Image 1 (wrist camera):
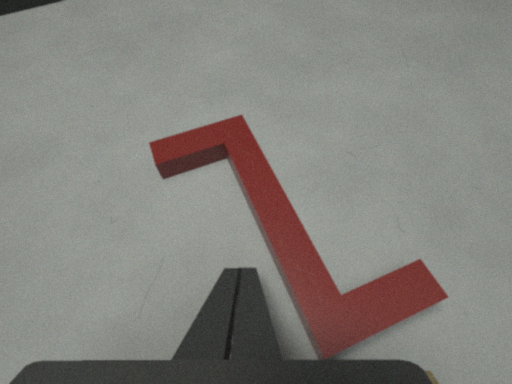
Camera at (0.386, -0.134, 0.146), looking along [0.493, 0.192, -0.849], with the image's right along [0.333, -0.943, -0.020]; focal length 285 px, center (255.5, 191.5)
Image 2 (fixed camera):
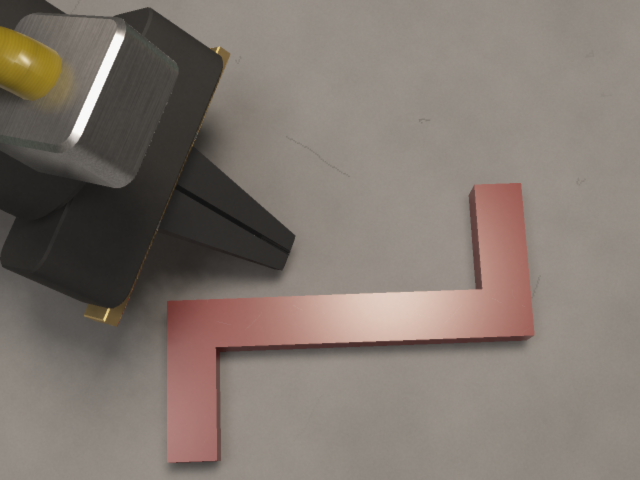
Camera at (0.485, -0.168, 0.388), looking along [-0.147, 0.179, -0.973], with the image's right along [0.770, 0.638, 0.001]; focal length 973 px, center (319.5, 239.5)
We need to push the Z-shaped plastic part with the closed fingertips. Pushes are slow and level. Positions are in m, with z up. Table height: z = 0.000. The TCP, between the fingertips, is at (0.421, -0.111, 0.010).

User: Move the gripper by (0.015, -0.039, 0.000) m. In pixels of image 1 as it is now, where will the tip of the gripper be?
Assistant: (328, 267)

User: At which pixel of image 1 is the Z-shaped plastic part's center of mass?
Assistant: (272, 213)

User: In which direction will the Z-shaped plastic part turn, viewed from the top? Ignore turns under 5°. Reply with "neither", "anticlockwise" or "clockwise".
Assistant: anticlockwise

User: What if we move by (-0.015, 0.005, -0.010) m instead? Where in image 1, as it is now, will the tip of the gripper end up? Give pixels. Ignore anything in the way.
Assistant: (222, 303)

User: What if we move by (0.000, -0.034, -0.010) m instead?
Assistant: (306, 299)

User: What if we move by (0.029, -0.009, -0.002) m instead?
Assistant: (277, 226)

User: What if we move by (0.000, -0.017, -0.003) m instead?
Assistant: (274, 284)
